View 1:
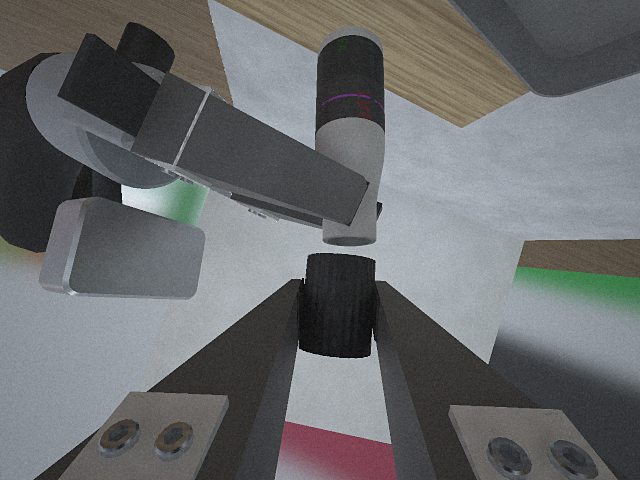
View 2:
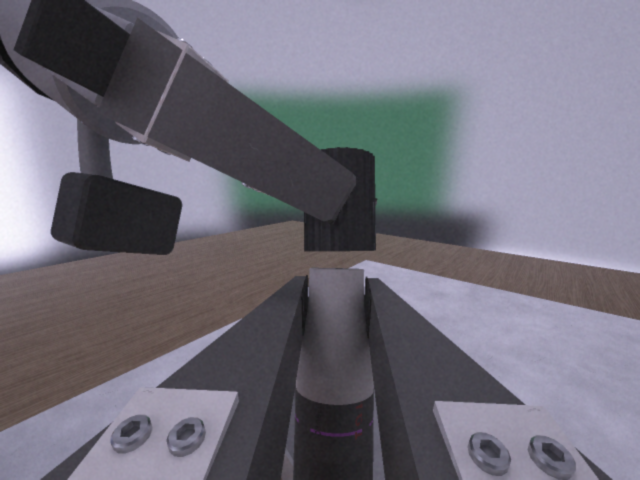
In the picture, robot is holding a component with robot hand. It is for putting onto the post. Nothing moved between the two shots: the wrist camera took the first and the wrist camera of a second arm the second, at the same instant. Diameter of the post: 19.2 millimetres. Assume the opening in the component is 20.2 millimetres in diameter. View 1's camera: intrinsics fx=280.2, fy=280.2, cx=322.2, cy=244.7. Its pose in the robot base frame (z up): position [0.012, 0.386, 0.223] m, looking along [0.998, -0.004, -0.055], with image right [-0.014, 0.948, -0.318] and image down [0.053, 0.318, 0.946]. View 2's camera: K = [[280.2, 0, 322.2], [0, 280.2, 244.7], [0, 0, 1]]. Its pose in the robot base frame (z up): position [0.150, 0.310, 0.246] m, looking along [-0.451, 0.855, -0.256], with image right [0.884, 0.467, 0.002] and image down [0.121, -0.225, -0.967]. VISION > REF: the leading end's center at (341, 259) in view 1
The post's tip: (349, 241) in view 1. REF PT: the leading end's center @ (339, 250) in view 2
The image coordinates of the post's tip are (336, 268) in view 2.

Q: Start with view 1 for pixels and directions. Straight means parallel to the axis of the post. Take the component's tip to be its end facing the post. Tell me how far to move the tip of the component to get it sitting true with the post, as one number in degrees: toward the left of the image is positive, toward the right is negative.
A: 4°
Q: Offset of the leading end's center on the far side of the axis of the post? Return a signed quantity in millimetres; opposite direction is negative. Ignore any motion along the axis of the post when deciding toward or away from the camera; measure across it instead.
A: 1.9
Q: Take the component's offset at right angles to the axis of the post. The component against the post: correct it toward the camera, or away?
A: toward the camera
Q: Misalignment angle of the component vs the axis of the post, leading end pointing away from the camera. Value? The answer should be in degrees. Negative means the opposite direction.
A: 1
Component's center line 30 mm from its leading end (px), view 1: (334, 346)
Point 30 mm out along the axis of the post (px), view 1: (348, 329)
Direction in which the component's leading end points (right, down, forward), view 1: [0.09, -0.98, 0.19]
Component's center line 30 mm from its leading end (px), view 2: (338, 163)
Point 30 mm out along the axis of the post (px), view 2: (338, 184)
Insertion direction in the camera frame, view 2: [-0.02, 1.00, -0.07]
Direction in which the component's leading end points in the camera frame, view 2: [0.01, 1.00, -0.01]
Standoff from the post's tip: 6.0 mm
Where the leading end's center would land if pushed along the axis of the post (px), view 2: (339, 268)
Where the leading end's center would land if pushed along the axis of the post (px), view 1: (341, 242)
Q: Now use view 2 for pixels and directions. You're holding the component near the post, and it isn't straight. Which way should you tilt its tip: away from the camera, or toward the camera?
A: toward
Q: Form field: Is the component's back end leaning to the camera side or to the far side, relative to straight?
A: The back end leans 3° to the camera side.
